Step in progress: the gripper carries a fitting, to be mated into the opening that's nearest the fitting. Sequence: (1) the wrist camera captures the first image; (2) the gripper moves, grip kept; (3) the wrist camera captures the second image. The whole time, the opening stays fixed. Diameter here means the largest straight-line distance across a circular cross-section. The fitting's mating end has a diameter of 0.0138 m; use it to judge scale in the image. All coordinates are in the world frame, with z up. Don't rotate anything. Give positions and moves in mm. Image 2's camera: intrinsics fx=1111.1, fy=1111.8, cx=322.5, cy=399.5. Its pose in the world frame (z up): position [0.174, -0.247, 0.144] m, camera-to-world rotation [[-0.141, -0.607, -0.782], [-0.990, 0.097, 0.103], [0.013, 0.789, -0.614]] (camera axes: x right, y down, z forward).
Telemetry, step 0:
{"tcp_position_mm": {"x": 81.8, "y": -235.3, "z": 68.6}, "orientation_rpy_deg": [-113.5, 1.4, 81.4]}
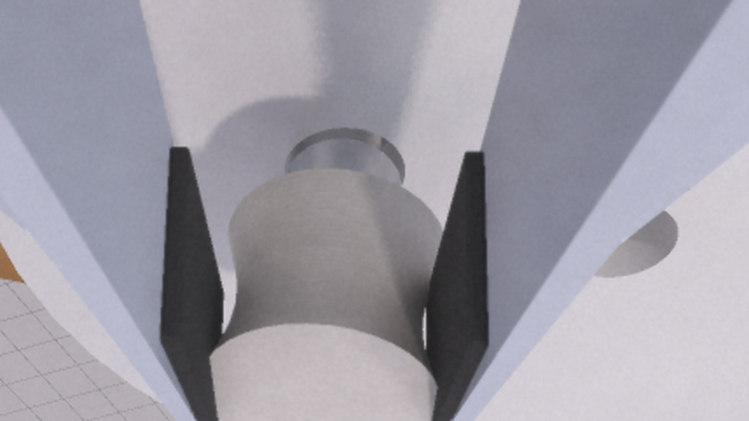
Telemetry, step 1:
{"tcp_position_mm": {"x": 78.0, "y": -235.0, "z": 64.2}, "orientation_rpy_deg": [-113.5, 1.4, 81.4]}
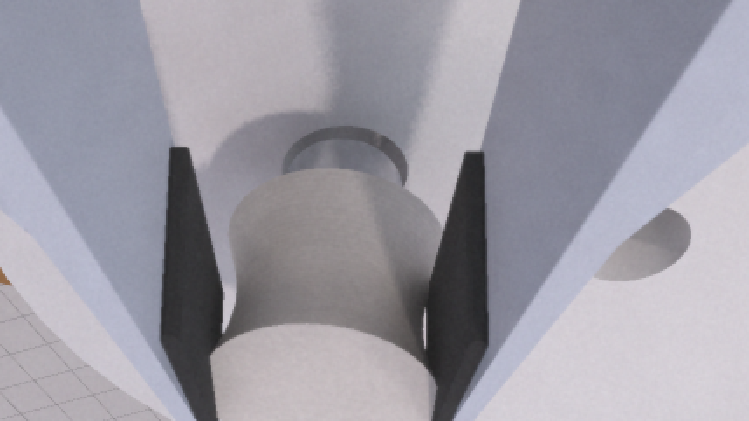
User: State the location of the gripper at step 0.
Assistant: {"x": 81.8, "y": -235.3, "z": 68.6}
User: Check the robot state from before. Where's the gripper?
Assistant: {"x": 78.0, "y": -235.0, "z": 64.2}
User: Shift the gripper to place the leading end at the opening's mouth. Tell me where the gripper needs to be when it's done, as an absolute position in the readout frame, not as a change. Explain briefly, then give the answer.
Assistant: Now at {"x": 78.0, "y": -235.0, "z": 64.2}
Move by {"x": -2.6, "y": 0.2, "z": -4.1}
x: 78.0 - 2.6 = 75.4
y: -235.0 + 0.2 = -234.8
z: 64.2 - 4.1 = 60.1
Answer: {"x": 75.4, "y": -234.8, "z": 60.1}
